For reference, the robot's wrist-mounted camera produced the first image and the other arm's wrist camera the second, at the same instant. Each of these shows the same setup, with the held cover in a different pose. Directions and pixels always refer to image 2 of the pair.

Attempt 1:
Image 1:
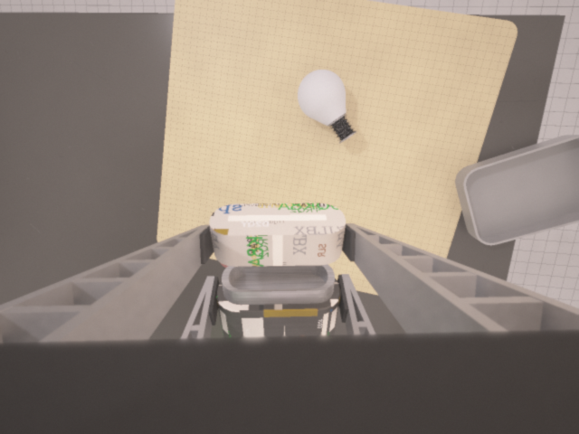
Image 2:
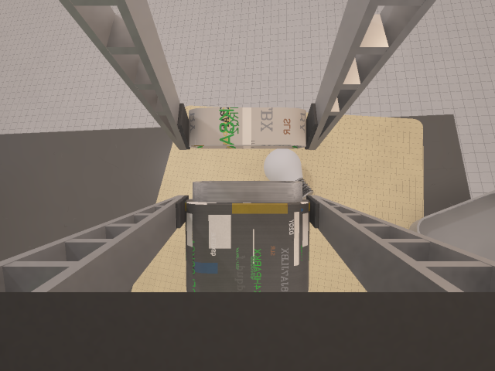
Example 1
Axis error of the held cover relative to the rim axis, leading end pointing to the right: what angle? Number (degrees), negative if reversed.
0.0
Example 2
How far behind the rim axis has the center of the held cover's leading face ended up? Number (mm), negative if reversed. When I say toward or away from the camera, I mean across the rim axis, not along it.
0
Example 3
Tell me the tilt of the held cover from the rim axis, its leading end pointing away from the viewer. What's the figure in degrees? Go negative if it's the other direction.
0.0

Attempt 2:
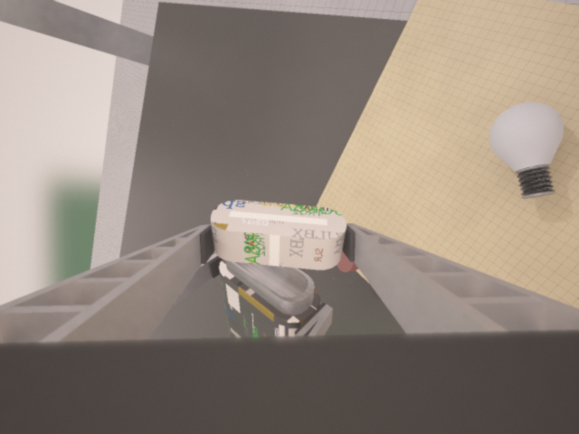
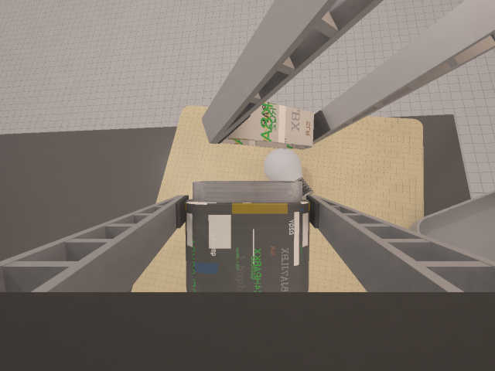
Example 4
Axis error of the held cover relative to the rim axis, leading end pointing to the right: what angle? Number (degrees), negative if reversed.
-1.4
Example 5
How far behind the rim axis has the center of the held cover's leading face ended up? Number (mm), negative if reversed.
-1
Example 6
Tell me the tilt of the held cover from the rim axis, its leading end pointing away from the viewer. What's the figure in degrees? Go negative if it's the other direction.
-0.6

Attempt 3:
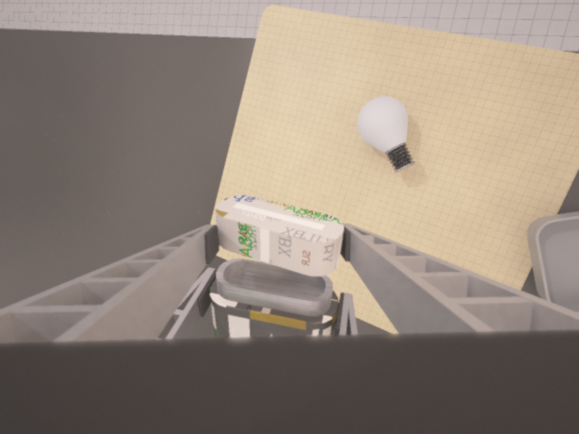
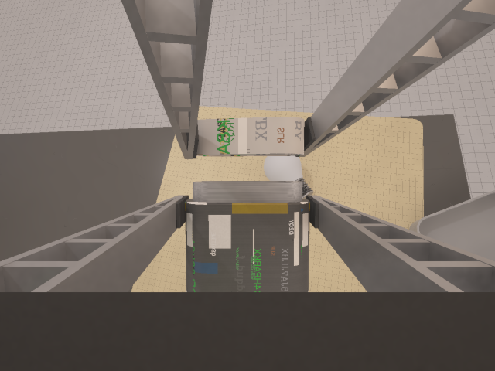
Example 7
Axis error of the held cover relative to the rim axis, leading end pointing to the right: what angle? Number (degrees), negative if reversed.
0.0
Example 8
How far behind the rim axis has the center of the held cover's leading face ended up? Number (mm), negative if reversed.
+5
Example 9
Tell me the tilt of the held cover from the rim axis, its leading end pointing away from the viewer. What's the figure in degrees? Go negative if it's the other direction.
0.0

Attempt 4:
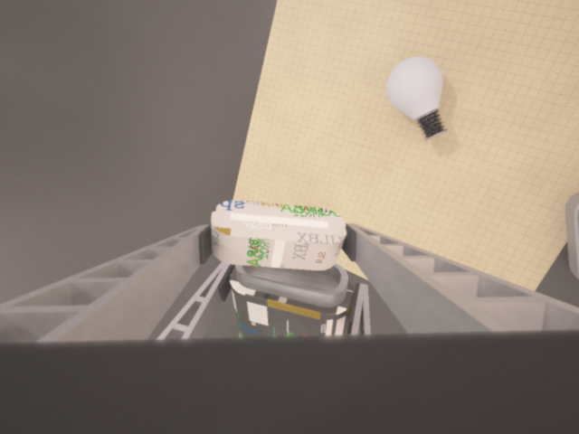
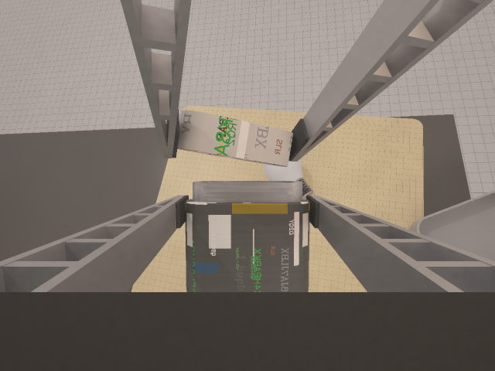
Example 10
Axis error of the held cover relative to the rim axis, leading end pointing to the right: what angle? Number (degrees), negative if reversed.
-9.1
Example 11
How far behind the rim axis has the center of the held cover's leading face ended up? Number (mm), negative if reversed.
0
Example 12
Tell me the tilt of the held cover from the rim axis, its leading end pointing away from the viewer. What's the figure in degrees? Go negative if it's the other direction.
+0.4
